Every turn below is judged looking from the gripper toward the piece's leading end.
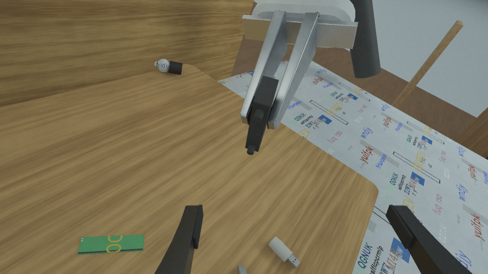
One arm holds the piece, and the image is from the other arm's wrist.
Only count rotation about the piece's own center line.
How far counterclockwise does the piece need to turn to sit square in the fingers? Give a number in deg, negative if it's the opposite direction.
-14
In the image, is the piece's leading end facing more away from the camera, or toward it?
toward
